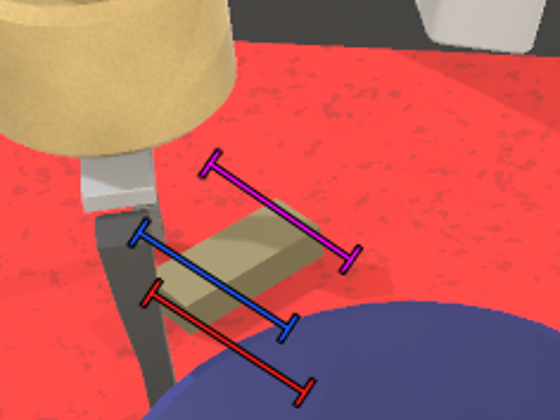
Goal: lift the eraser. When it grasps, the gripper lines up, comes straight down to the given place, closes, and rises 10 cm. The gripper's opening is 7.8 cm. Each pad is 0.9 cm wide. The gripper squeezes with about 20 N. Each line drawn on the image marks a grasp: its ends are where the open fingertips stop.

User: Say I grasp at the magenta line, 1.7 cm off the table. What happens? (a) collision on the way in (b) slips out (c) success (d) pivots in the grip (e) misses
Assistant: e
